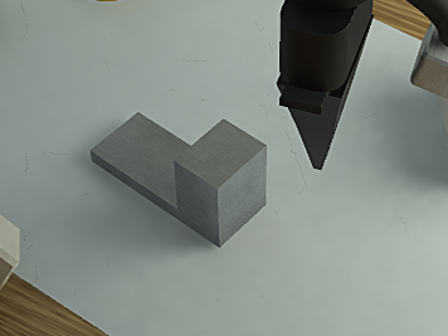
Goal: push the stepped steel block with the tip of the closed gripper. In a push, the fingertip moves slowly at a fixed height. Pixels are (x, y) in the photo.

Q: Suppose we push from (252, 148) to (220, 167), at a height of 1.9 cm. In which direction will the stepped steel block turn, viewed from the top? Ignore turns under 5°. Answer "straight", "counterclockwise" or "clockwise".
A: straight
